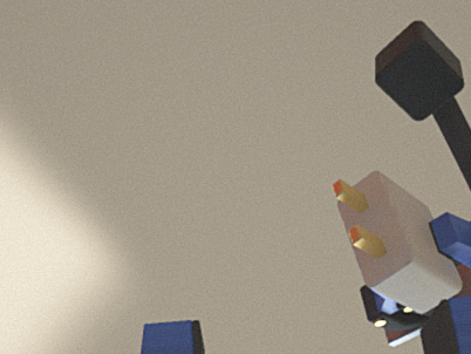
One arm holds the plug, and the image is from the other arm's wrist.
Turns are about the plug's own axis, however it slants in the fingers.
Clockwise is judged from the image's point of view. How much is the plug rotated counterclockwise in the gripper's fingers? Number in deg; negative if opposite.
5
